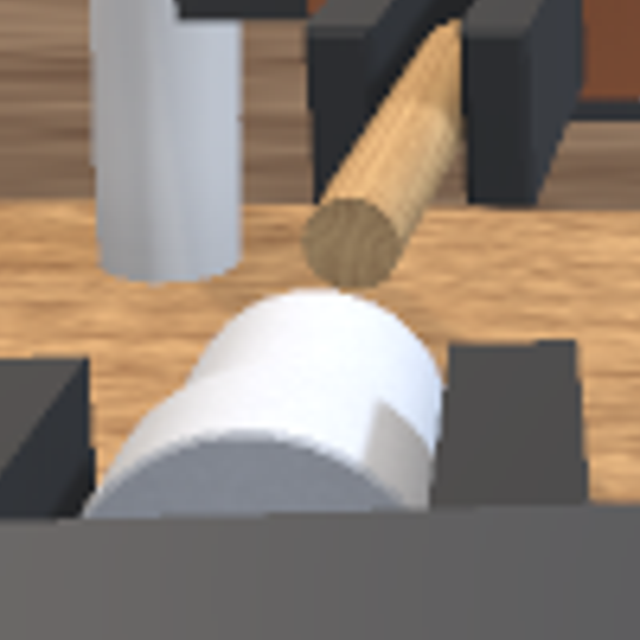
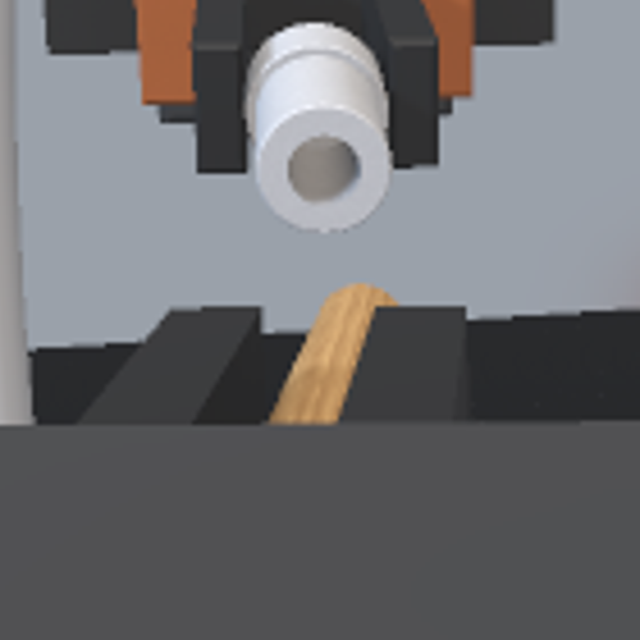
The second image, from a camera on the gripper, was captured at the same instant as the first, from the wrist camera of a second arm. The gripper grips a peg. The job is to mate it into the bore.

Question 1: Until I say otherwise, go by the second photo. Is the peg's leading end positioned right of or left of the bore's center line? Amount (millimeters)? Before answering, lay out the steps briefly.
Tip at (361, 327), bore at (324, 170)
Gap along the axis ≈ 56.8 mm
Pushed straight in, it lands at (336, 163)
Its miss has a component of 13.3 px right
Scale that way ≈ 7.59 px/mm
Offset = 13.3 / 7.59 = 1.8 mm
=> 1.8 mm right

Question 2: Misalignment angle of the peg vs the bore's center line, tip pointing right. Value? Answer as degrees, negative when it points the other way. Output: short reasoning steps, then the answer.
Tip at (361, 327)
30 mm back along its center line: (331, 413)
If it were straight, that would be at (380, 460)
The difference has a component of 42.8 px left
At about 11.69 px/mm, that's 42.8 / 11.69 = 3.7 mm
Its tail end leans asin(3.7 / 30) = 7° that way, so its tip points right
=> 7

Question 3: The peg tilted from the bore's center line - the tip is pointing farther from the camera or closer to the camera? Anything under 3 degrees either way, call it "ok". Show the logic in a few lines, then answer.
Tip at (361, 327)
30 mm back along its center line: (331, 413)
If it were straight, that would be at (380, 460)
The difference has a component of 50.5 px closer to the camera
At about 10.48 px/mm, that's 50.5 / 10.48 = 4.8 mm
Its tail end leans asin(4.8 / 30) = 9° that way, so its tip points farther from the camera
=> Farther
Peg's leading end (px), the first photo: (350, 244)
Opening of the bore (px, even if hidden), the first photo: (317, 417)
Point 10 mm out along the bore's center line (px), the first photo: (328, 381)
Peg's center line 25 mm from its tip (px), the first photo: (400, 161)
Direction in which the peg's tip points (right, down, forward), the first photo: [-0.15, 0.34, -0.93]
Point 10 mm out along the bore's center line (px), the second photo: (327, 194)
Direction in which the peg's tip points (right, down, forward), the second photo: [0.01, -0.21, 0.98]
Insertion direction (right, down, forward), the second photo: [-0.13, -0.35, 0.93]
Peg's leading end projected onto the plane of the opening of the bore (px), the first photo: (292, 404)

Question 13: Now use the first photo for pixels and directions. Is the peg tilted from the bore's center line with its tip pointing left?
Yes

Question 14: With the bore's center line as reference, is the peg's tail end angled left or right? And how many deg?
4 degrees right
